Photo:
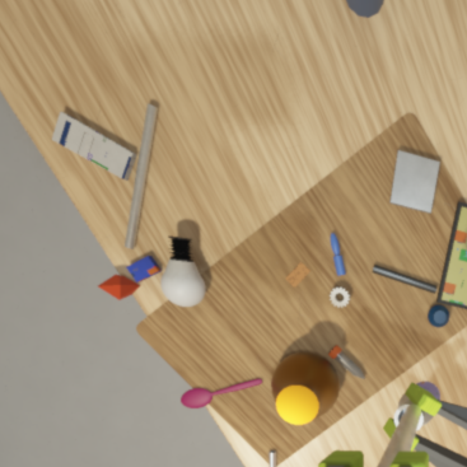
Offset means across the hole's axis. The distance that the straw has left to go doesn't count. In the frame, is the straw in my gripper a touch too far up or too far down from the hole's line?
up
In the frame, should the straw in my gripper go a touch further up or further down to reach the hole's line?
down
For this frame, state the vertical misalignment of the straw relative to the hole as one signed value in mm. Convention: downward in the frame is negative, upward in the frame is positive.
+5 mm
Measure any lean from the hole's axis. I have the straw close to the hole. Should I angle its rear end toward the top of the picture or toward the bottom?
Top
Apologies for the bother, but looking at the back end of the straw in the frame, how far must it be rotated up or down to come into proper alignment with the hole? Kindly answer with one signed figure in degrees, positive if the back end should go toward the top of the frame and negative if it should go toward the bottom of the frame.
+3°
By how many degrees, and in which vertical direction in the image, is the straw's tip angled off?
3° up
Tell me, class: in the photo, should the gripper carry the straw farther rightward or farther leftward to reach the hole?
It should carry it farther leftward.
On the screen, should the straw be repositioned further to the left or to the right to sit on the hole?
It should be repositioned further to the left.
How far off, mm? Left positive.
-4 mm
